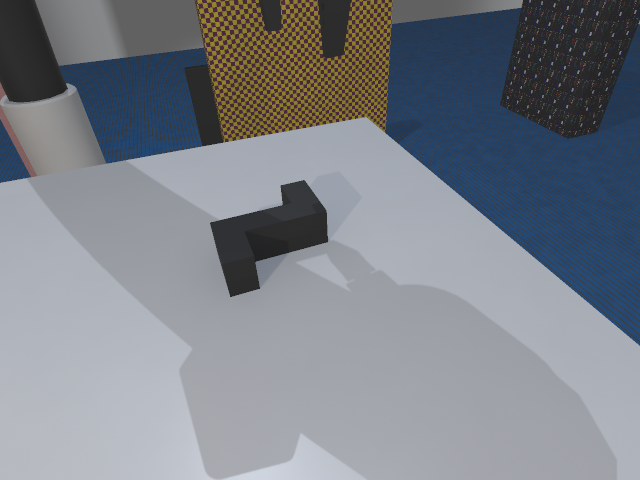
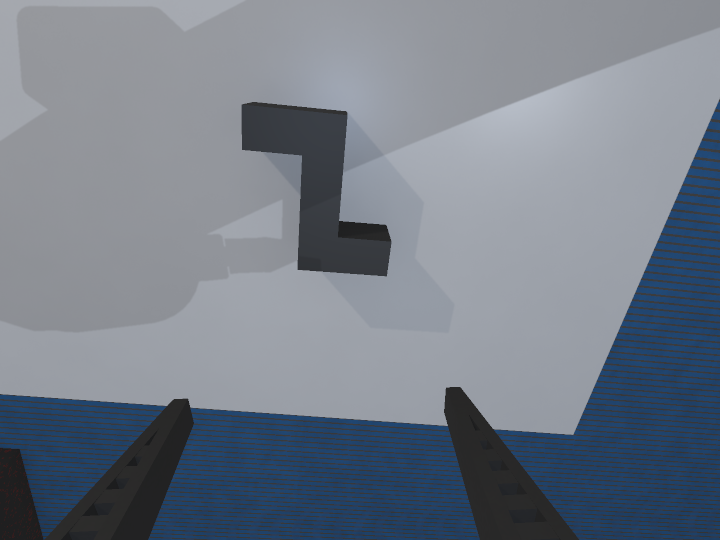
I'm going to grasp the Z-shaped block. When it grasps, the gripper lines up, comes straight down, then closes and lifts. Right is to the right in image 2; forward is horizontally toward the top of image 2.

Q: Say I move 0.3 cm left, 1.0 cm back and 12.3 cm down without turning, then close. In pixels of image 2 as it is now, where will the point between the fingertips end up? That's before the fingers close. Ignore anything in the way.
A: [325, 265]

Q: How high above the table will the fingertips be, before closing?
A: 0.8 cm

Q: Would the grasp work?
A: No
